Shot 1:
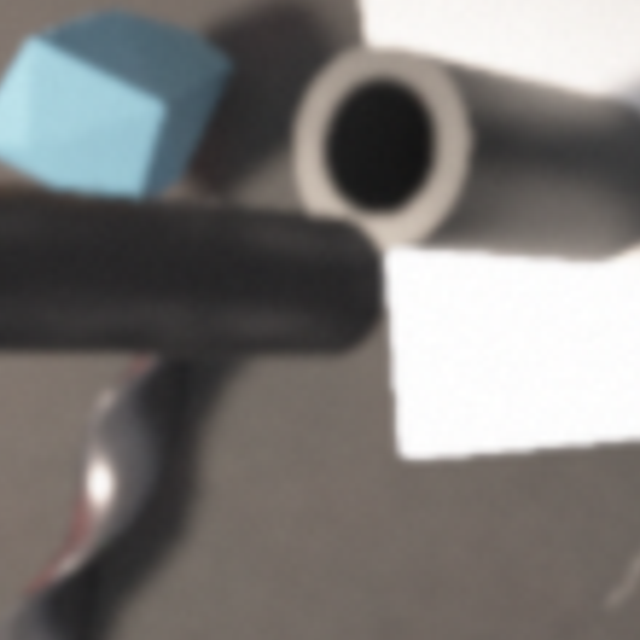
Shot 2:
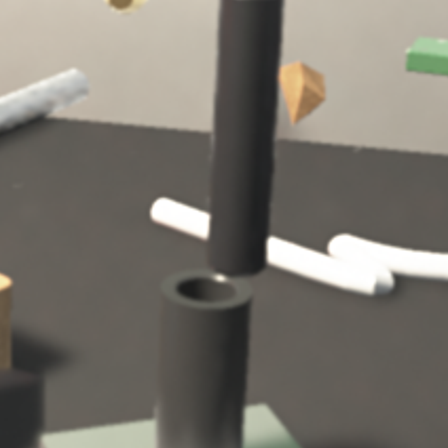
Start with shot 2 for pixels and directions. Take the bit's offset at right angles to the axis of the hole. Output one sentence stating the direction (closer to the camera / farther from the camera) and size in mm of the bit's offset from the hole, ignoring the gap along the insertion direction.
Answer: The bit is 10.3 mm closer to the camera.

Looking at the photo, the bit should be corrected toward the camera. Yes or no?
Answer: No

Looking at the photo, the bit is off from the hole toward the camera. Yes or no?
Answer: Yes

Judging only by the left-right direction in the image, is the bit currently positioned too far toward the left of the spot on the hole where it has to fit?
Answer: No

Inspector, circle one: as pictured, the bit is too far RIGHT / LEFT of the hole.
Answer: Right

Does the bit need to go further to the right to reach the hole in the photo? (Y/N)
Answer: N
